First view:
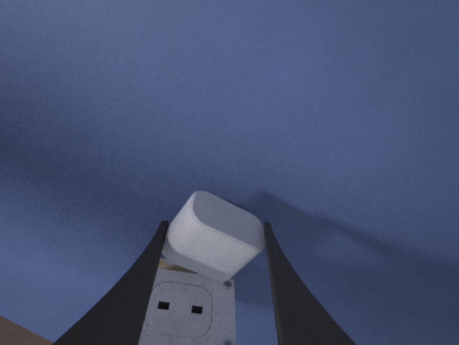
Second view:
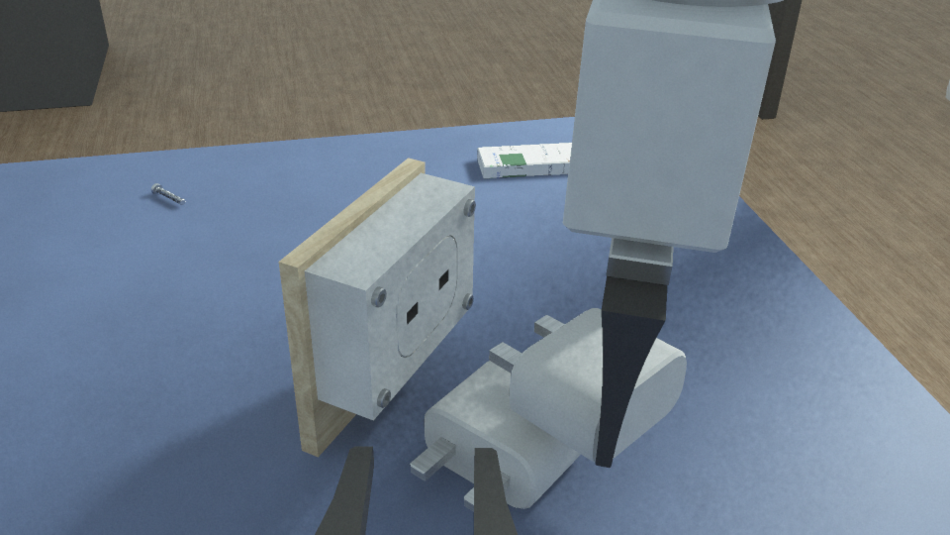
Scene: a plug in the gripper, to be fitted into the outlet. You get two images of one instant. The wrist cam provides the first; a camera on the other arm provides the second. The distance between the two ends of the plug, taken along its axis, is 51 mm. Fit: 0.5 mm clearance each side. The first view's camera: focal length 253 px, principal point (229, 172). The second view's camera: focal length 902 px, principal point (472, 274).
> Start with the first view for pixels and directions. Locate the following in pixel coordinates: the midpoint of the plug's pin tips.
(185, 267)
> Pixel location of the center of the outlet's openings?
(180, 307)
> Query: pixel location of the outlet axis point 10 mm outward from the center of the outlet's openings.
(183, 299)
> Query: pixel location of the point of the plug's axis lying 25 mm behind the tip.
(205, 245)
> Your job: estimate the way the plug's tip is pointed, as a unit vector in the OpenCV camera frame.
[-0.55, 0.68, 0.49]
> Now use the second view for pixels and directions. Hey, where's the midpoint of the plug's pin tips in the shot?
(517, 336)
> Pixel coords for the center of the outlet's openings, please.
(428, 295)
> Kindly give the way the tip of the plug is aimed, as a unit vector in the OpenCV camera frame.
[-0.71, -0.38, 0.59]
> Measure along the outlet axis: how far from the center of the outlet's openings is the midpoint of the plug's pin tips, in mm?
32 mm
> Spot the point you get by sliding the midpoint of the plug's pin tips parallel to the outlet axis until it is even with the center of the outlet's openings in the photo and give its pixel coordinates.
(433, 309)
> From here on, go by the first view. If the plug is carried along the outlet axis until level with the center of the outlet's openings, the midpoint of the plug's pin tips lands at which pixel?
(177, 295)
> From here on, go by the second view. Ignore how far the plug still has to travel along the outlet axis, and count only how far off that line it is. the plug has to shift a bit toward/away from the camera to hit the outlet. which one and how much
toward, 7 mm
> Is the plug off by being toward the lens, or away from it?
Away from the lens, 7 mm.
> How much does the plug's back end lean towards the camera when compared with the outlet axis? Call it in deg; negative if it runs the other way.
15
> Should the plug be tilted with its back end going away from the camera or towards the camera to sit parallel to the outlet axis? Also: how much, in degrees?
15° away
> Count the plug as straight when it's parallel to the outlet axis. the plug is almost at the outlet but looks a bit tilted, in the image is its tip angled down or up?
its tip is angled up.
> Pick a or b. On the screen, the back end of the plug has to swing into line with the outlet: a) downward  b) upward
b
